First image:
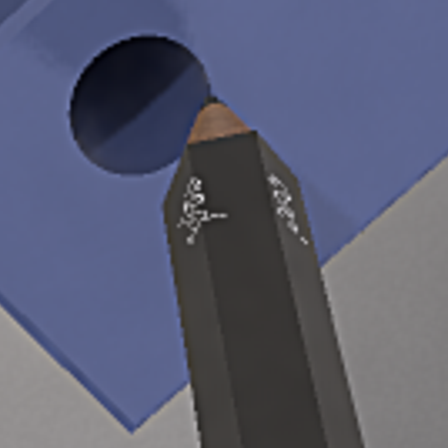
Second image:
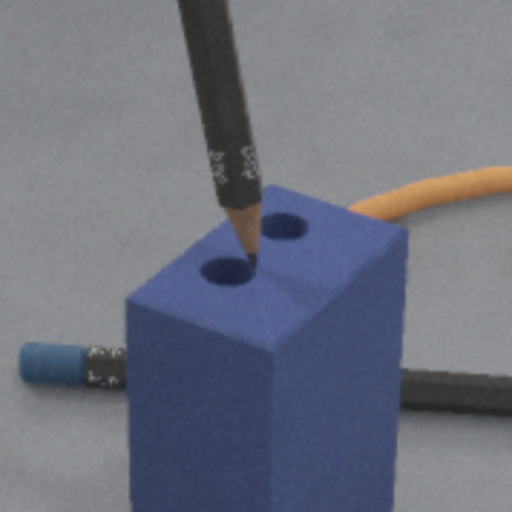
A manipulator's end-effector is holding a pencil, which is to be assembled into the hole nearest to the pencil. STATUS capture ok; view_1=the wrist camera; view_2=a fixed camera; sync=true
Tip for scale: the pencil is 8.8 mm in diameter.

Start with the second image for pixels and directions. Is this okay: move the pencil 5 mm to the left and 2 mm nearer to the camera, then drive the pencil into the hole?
Not yet. Tilt the pencil's tail end 10° to the right and 3° further from the camera, pivoting on its leading end. Then make that move, and push it straight in.

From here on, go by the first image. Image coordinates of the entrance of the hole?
x=140, y=106

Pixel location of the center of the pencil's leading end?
x=211, y=100

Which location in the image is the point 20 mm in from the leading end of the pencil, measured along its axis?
x=236, y=227

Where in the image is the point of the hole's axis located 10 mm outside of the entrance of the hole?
x=176, y=165

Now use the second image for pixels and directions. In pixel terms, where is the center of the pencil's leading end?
x=254, y=266

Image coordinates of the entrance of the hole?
x=228, y=271

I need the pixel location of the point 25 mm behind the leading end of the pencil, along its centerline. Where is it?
x=231, y=146

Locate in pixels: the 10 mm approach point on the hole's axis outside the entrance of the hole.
x=228, y=222

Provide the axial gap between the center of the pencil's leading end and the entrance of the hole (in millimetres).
0

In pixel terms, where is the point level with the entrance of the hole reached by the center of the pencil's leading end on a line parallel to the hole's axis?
x=254, y=267

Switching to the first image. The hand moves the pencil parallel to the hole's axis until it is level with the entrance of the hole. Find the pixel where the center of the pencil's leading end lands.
x=210, y=99

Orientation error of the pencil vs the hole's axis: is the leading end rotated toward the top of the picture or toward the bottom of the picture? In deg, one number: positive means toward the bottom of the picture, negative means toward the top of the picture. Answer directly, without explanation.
0
